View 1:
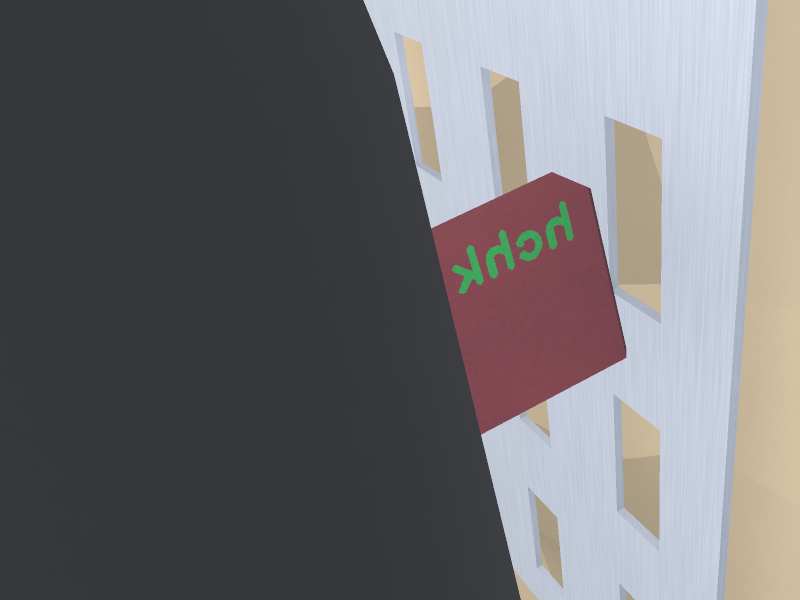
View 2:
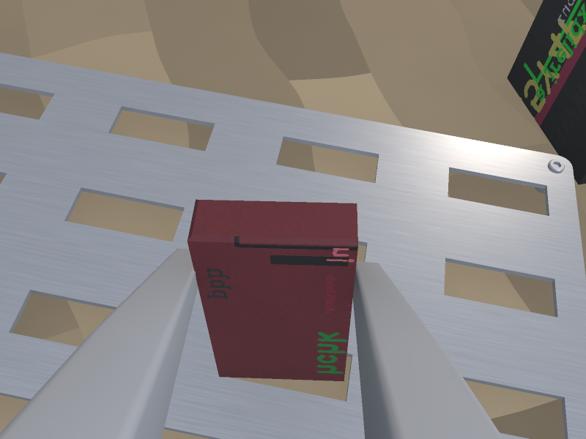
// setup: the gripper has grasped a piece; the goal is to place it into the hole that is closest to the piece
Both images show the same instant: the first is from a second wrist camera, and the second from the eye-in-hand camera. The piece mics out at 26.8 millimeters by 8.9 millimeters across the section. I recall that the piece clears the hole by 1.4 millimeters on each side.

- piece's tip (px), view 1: (594, 264)
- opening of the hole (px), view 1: (633, 222)
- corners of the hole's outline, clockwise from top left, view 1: (604, 115), (662, 138), (660, 323), (609, 290)
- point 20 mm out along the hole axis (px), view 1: (517, 272)
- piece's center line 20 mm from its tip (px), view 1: (468, 327)
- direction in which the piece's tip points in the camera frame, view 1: [0.88, -0.43, 0.19]
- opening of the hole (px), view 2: (287, 364)
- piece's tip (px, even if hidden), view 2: (282, 361)
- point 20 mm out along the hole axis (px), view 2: (294, 327)
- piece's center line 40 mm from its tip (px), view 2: (275, 250)
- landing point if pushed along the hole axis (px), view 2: (279, 378)
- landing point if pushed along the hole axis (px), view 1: (650, 239)

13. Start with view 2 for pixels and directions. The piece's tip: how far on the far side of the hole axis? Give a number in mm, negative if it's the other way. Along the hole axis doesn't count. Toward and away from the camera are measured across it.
-3.7

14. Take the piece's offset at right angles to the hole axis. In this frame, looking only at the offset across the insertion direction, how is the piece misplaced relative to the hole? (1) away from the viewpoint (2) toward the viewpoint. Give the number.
2

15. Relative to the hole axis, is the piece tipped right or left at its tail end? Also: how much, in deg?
left, 6 degrees

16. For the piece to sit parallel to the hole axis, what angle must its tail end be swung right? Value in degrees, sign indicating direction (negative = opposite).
6

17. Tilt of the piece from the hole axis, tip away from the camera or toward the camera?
toward

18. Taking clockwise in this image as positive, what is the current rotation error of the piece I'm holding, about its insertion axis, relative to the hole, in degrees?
-7°

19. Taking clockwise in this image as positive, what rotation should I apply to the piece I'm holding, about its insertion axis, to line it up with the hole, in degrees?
+7°

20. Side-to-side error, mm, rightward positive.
-1.3 mm

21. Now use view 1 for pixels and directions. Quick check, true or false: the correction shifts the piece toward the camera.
False

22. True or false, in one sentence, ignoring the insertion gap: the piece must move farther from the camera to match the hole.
True, it must move farther from the camera.
